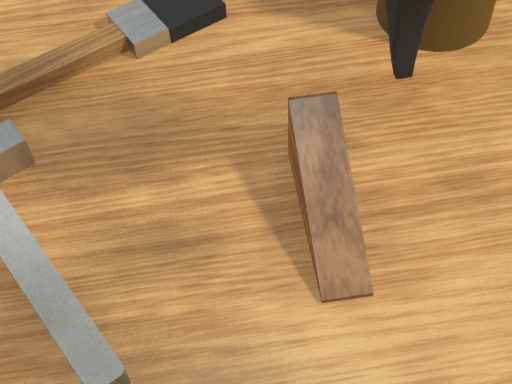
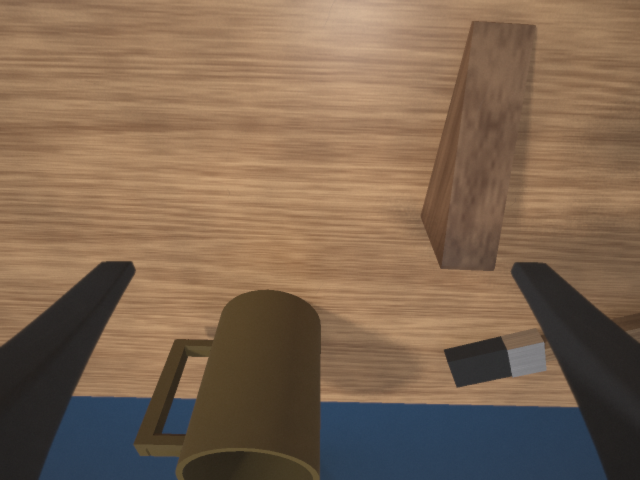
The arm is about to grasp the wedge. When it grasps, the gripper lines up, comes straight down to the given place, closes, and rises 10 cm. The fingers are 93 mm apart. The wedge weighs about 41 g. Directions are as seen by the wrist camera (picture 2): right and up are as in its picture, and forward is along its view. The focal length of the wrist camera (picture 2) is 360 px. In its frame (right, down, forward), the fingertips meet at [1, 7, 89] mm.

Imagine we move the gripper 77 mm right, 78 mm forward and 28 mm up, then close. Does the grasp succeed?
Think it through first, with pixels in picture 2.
Open fingertips: [387, 194] and [589, 194]
Their height above the table: 34 mm
Way in: clear.
Between the pads: nothing. They close 2 mm short of it.
Answer: No

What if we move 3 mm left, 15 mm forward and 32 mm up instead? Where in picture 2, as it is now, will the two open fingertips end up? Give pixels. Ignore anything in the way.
[151, 150] and [475, 150]

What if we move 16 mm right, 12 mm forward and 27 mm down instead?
[213, 361] and [548, 363]
